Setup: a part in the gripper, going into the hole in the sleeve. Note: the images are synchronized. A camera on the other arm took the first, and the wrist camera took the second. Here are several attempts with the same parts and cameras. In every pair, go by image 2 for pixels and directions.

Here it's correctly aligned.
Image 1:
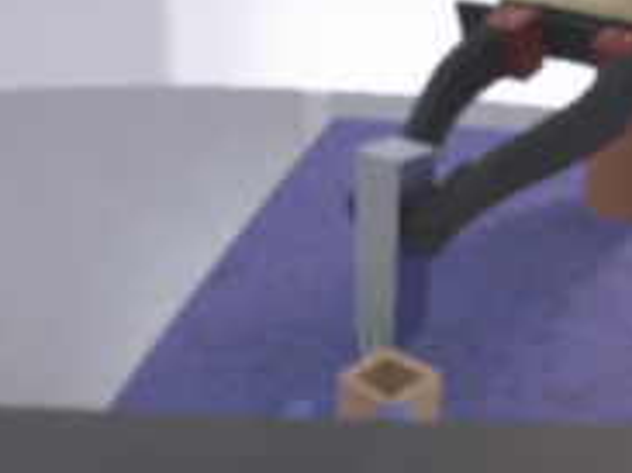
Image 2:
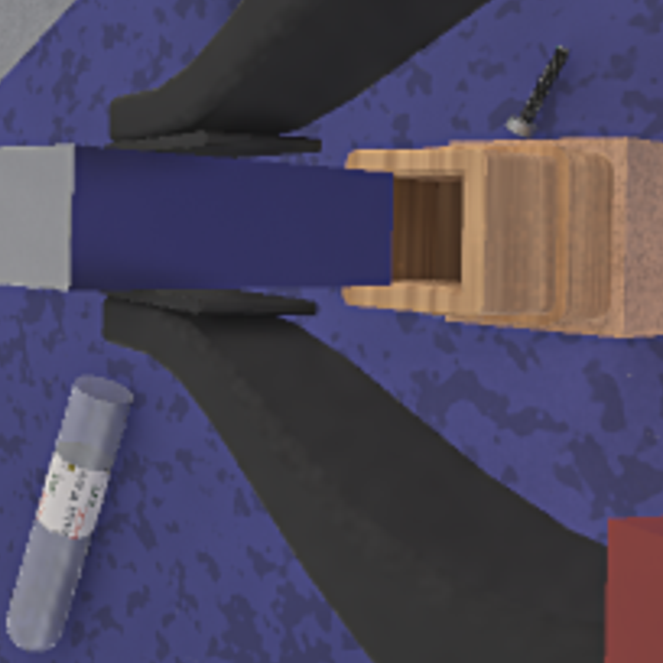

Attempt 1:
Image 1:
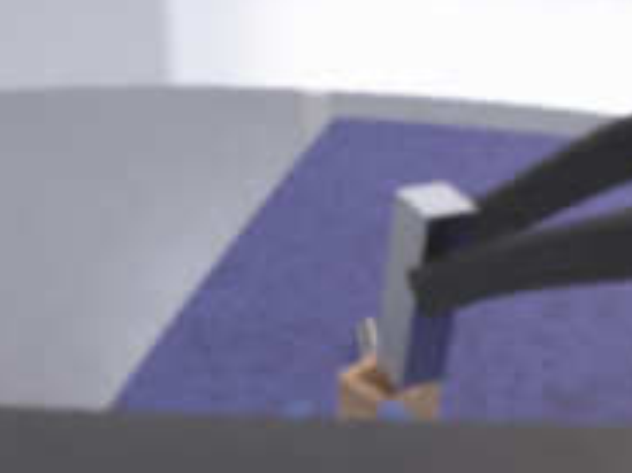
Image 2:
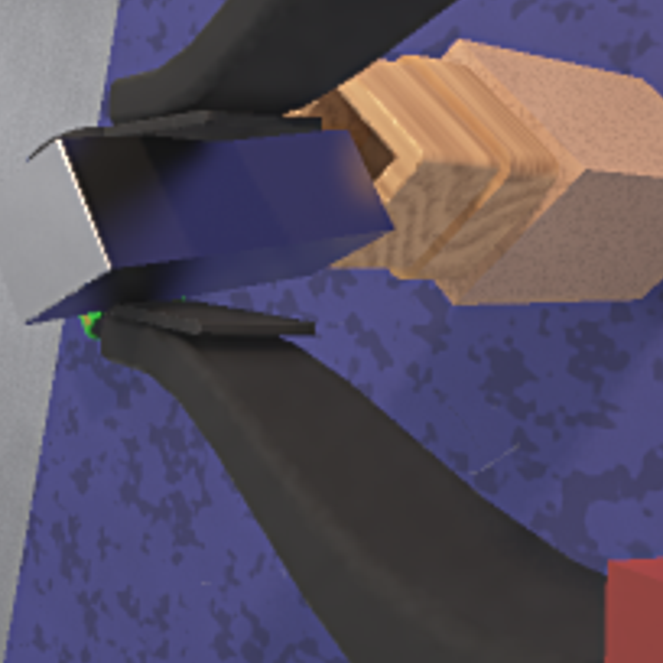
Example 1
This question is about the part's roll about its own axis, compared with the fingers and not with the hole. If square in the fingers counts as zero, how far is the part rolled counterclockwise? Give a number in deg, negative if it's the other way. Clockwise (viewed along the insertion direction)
28
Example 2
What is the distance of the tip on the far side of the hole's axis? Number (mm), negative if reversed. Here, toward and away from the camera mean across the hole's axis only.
-6.7
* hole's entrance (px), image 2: (326, 159)
